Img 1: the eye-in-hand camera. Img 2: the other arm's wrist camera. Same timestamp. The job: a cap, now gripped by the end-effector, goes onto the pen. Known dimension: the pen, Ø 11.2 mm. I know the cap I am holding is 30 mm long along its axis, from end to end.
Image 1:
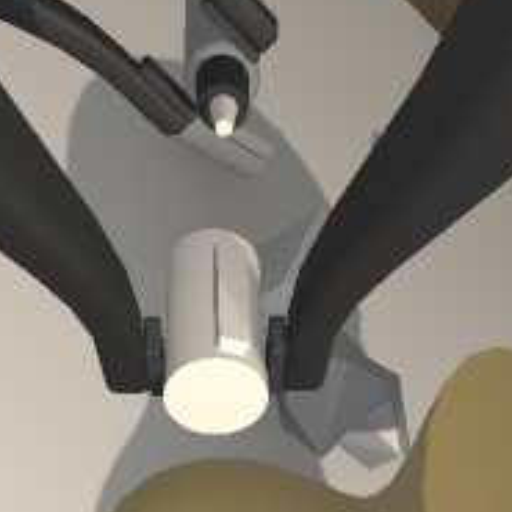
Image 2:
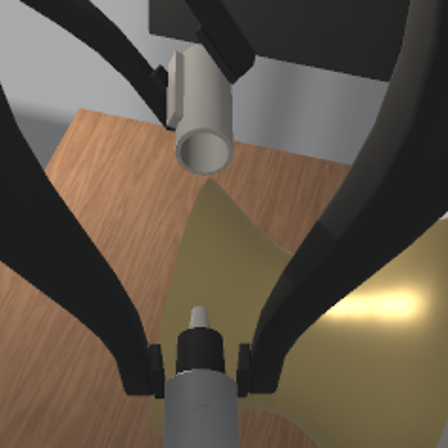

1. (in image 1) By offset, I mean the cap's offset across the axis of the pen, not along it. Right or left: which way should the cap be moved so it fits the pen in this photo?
right

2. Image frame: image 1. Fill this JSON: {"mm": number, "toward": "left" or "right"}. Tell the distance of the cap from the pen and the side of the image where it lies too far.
{"mm": 2.6, "toward": "left"}

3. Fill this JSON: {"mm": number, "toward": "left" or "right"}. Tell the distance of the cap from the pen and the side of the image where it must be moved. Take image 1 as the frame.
{"mm": 2.6, "toward": "right"}
